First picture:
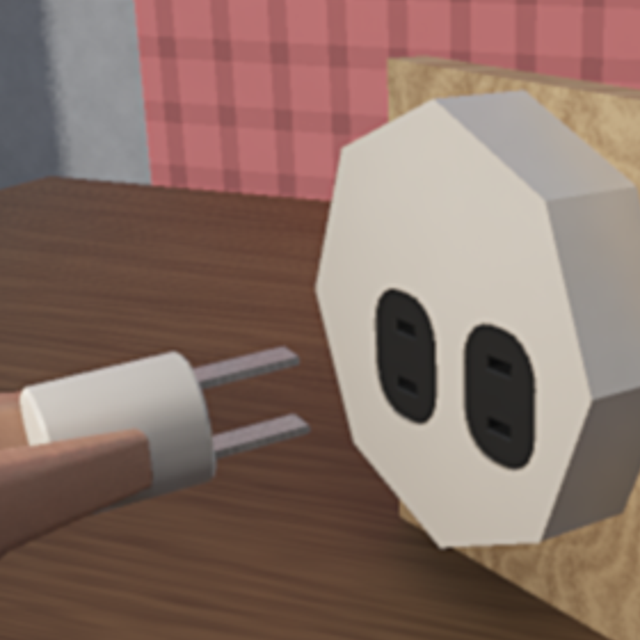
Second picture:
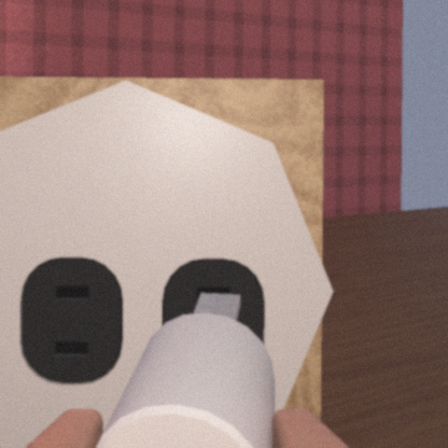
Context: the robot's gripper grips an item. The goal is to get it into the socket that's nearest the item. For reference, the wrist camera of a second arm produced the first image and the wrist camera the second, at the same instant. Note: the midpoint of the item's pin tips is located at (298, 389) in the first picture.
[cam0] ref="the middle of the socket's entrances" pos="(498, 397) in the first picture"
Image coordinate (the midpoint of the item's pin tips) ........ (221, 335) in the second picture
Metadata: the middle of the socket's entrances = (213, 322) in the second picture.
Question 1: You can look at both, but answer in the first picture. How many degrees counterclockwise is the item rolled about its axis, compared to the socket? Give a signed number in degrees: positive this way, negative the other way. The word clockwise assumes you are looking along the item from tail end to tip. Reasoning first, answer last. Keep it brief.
Across its tip, its midline runs from (292, 350) to (304, 426)
Matched to the socket, that would run from (292, 351) to (303, 426)
So it's rolled about 1° counterclockwise
=> +1
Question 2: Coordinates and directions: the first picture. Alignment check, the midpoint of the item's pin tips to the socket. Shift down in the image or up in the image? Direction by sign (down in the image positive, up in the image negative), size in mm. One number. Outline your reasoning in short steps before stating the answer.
Tip at (298, 389), socket at (498, 397)
Gap along the axis ≈ 43.8 mm
Pushed straight in, it lands at (497, 343)
Its miss has a component of 53.1 px up in the image
Scale that way ≈ 5.18 px/mm
Offset = 53.1 / 5.18 = 10.3 mm
=> +10.3
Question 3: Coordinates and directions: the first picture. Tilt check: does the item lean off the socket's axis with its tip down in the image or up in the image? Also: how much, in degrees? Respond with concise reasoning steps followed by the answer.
Tip at (298, 389)
20 mm back along its center line: (187, 418)
If it were straight, that would be at (192, 413)
The difference has a component of 3.1 px down in the image
At about 6.05 px/mm, that's 3.1 / 6.05 = 0.5 mm
Its tail end leans asin(0.5 / 20) = 1° that way, so its tip points up in the image
=> up, 1 degree
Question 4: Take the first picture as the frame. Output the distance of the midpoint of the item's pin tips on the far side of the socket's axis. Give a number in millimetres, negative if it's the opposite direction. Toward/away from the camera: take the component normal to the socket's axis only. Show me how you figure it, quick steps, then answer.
The first picture: tip at (298, 389), socket at (498, 397)
The second picture: tip at (221, 335), socket at (213, 322)
Let g be the gap along the axis, d the offset away from the first picture's camera, and s the offset downward in the first picture
s ≈ -10.2 mm
In the first picture it looks 33.2 mm out along the axis: 0.81 g + 0.58 d + 0.01 s = 33.2
In the second picture it looks 1.0 mm across the axis (right is positive): -0.96 d + 0.28 s = 1.0
Solving: g = 44.0 mm, d = -4.0 mm
=> -4.0
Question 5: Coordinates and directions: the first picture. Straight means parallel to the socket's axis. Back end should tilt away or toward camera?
toward
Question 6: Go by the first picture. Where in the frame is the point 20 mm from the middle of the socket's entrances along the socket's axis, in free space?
(413, 419)
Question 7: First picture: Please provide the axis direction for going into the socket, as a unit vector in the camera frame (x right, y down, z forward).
[0.78, -0.24, 0.58]
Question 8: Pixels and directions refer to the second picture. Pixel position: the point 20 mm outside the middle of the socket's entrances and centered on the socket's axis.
(216, 353)
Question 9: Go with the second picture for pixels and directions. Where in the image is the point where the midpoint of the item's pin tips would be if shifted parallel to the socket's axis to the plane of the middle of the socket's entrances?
(212, 273)
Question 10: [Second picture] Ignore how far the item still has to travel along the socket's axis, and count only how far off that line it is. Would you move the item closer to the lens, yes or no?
No
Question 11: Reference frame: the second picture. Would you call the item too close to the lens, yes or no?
Yes
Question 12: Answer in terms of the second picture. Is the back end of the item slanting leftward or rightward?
It slants leftward.
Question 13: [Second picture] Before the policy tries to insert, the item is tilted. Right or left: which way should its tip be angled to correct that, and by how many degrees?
Left, 9 degrees
